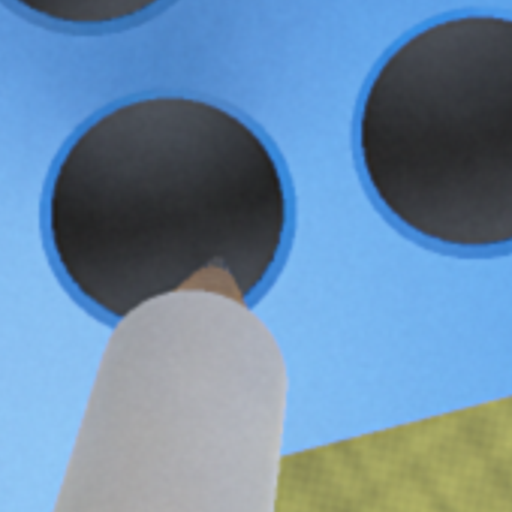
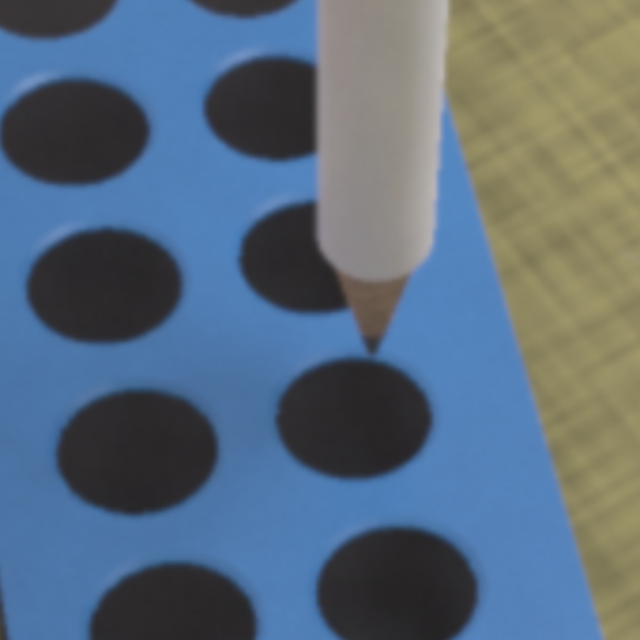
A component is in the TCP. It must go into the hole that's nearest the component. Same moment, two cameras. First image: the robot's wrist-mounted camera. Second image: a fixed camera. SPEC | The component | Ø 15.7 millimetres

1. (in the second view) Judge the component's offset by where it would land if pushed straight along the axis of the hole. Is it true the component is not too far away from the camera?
No
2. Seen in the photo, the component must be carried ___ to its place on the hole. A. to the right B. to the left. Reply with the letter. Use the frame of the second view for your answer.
B
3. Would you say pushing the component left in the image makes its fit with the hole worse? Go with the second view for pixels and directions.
No
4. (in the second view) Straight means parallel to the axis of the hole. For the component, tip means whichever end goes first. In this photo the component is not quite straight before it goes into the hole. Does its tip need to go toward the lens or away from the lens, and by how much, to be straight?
Toward the lens, 8.5°
